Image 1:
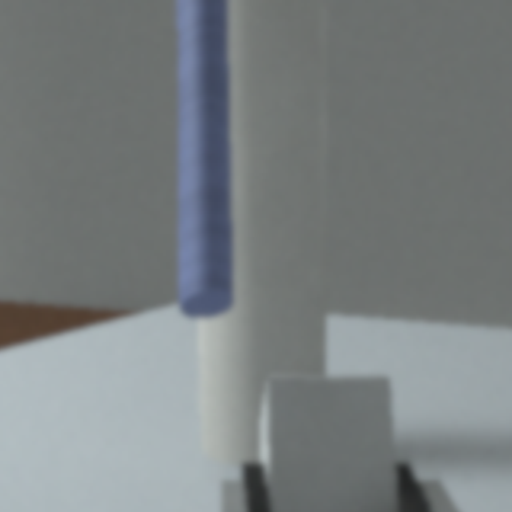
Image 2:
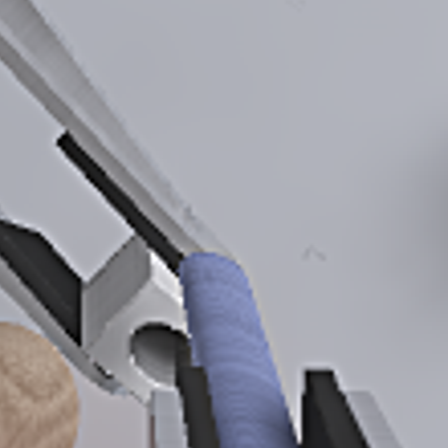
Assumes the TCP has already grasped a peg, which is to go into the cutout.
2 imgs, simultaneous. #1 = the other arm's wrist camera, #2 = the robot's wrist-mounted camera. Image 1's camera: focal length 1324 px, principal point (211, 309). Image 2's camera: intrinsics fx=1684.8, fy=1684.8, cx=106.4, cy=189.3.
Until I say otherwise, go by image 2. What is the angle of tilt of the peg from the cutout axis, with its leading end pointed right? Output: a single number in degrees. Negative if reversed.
0
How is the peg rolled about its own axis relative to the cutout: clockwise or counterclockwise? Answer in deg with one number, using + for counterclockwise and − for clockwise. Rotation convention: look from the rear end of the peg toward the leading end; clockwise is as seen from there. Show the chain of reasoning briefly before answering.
Across its leading end, its midline runs from (180, 263) to (247, 293)
Matched to the cutout, that would run from (186, 254) to (241, 302)
So it's rolled about 17° counterclockwise
=> +17
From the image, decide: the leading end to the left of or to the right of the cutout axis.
Right
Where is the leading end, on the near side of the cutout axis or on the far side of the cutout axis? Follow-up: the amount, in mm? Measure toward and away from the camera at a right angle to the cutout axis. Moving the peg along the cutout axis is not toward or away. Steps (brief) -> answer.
Image 2: leading end at (213, 278), cutout at (165, 356)
Image 1: leading end at (206, 305), cutout at (322, 400)
Let g be the gap along the axis, d the offset away from image 2's camera, and s the offset to the right in image 2
s ≈ 7.1 mm
In image 2 it looks -7.7 mm out along the axis: 0.35 g + 0.94 d - 0.05 s = -7.7
In image 1 it looks 10.4 mm out along the axis: 0.94 g - 0.29 d - 0.17 s = 10.4
Solving: g = 8.9 mm, d = -11.1 mm
=> 11.1 mm to the near side
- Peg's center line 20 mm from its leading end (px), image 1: (204, 139)
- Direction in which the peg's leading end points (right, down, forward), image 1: [0.01, 0.93, -0.37]
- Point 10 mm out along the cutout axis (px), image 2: (170, 387)
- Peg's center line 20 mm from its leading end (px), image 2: (226, 333)
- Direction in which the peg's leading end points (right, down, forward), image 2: [0.00, -0.22, 0.98]
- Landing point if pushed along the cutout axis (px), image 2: (207, 255)
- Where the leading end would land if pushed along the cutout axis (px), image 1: (206, 384)
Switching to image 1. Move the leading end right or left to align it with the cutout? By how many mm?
12.1 mm right
